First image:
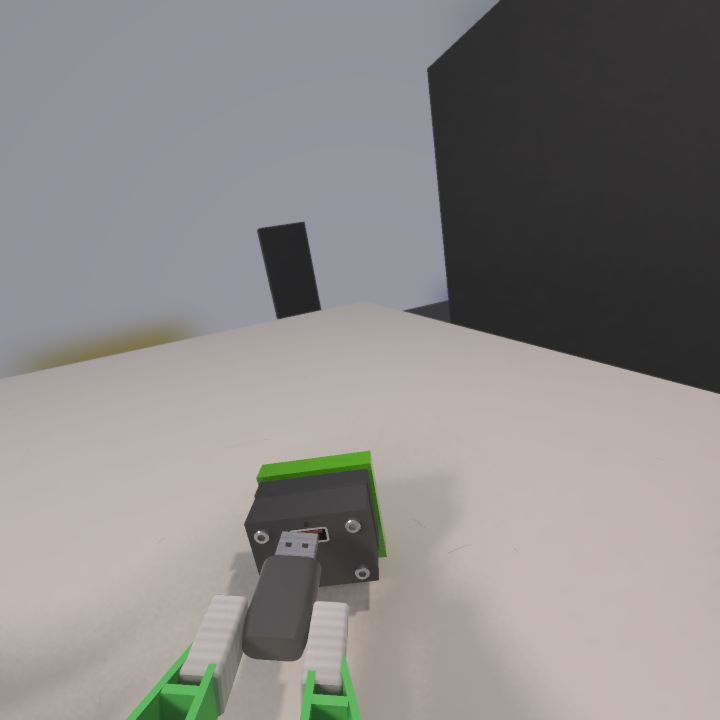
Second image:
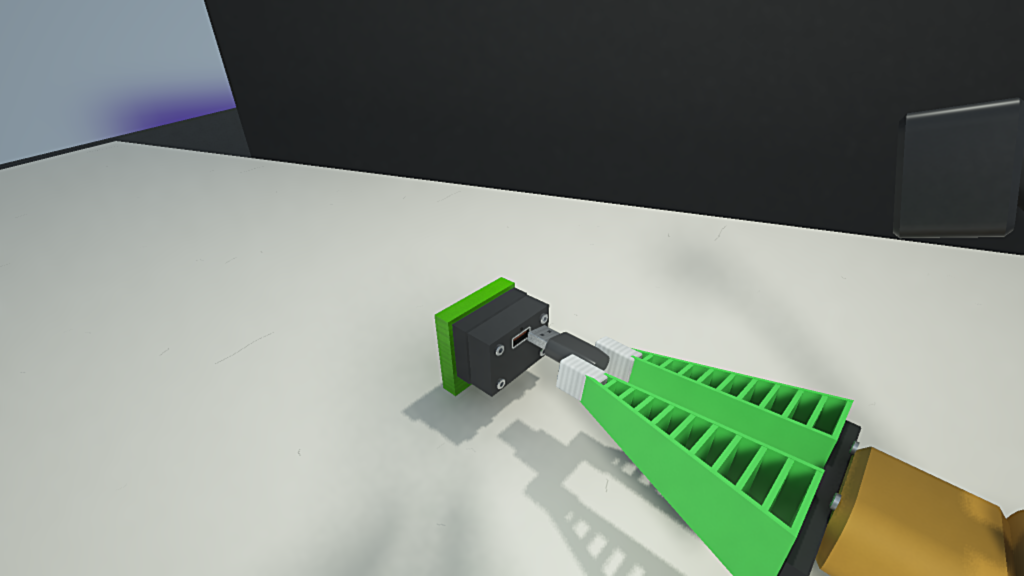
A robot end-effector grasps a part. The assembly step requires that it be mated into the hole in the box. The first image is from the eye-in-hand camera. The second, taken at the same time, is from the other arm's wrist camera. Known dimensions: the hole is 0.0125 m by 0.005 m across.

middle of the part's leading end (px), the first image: (300, 537)
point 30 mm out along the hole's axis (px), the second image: (571, 363)
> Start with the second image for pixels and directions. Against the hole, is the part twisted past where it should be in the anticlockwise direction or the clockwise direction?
clockwise
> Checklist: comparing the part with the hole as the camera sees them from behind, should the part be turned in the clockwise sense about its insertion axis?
No
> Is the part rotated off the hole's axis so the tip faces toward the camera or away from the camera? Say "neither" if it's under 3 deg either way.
neither
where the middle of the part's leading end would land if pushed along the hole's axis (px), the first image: (304, 518)
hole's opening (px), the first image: (309, 535)
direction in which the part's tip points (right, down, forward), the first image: [0.04, -0.31, 0.95]
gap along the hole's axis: 9.1 mm
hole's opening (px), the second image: (521, 337)
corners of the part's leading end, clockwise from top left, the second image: (528, 331), (544, 324), (543, 332), (526, 340)
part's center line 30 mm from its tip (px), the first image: (278, 623)
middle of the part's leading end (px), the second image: (535, 332)
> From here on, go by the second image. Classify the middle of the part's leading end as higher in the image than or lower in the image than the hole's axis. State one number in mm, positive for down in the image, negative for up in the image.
-5.4
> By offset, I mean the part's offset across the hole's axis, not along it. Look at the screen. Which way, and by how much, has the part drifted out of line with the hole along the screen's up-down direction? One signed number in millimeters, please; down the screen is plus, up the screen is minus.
-5.4 mm
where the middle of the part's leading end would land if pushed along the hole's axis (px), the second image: (521, 324)
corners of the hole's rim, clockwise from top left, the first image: (290, 532), (324, 528), (327, 539), (293, 543)
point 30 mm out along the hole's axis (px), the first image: (294, 612)
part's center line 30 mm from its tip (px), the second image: (588, 360)
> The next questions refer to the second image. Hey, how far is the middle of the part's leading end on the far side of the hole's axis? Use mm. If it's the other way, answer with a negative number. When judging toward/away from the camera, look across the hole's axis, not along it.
-5.5
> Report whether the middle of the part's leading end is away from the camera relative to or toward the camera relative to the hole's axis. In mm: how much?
toward, 5.5 mm
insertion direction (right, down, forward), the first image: [0.02, -0.30, 0.95]
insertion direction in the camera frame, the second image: [-0.76, -0.35, 0.56]
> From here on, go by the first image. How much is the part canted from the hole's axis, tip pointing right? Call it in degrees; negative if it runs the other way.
1.1
